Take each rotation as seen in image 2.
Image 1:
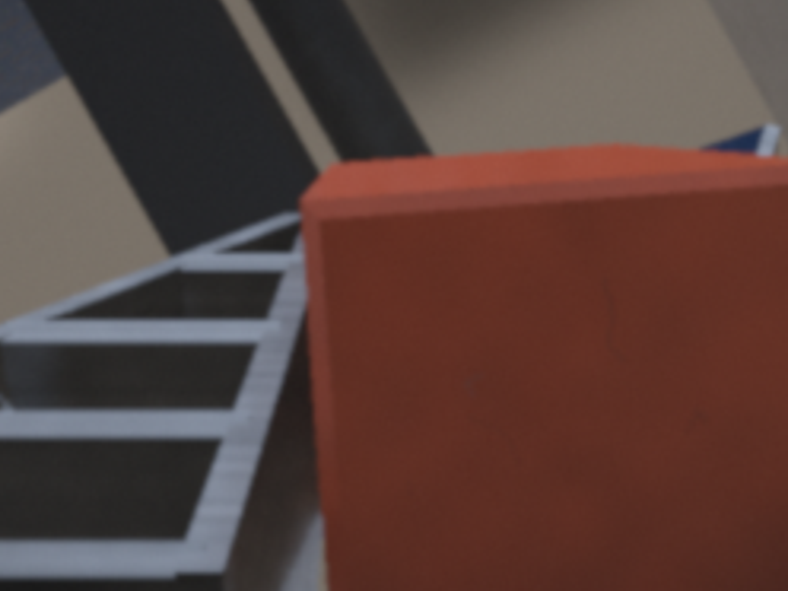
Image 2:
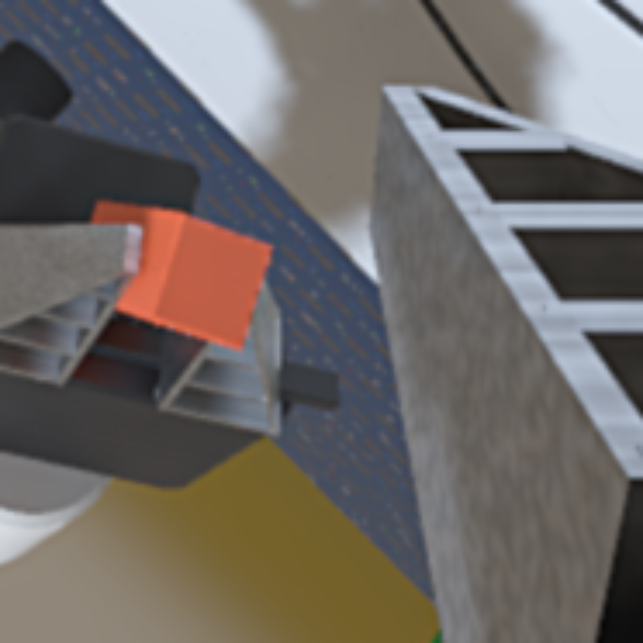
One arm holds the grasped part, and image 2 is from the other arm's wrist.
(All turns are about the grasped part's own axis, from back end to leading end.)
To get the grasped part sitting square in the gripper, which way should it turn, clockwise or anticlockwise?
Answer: anticlockwise
